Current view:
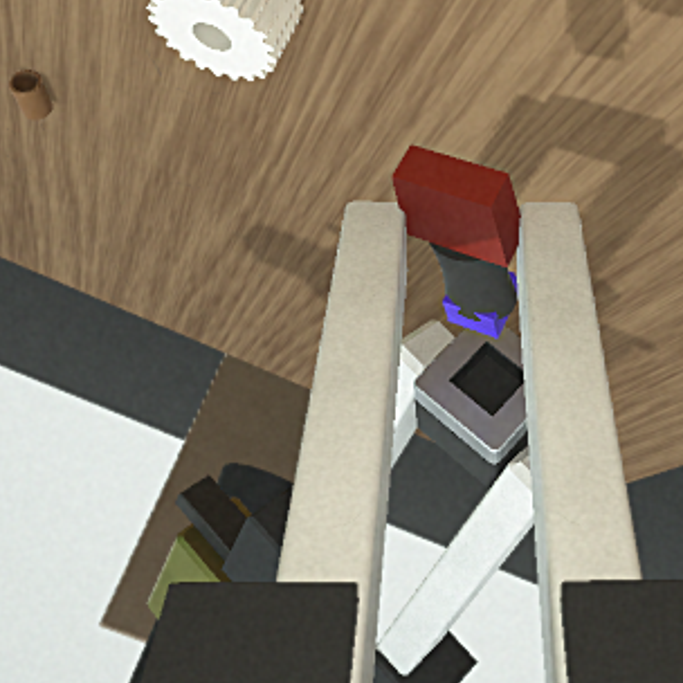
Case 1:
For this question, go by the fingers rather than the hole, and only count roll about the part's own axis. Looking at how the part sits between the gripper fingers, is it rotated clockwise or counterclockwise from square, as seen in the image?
Clockwise

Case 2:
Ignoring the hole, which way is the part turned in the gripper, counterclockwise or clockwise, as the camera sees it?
It's turned clockwise in the gripper.

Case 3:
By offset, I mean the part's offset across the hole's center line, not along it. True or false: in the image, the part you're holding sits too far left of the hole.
True

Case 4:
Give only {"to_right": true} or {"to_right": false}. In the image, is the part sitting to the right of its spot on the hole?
{"to_right": false}

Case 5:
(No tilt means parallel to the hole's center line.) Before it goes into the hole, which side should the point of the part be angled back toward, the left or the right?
It should be angled back toward the left.

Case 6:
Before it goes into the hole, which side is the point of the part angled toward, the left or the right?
It's angled toward the right.

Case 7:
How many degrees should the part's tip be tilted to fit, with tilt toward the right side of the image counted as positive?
-8°

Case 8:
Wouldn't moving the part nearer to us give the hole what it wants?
Yes

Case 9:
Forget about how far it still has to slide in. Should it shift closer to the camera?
Yes

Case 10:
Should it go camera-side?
Yes.

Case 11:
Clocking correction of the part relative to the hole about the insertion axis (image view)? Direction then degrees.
CW 16 deg
